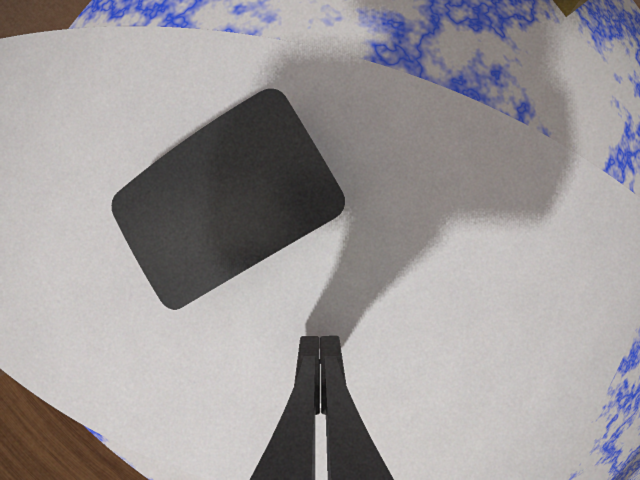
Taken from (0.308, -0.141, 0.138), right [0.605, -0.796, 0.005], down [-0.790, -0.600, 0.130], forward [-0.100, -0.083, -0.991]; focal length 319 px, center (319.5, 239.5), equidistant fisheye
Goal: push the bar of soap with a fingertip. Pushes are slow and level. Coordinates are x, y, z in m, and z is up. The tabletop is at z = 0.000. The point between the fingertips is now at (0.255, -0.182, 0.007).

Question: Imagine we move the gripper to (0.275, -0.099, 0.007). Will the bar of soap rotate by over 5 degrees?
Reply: Yes.

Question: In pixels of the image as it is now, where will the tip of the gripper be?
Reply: (193, 201)

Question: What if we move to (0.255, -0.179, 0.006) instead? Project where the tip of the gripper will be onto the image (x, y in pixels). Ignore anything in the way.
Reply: (314, 343)

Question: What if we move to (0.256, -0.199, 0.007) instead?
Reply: (350, 365)
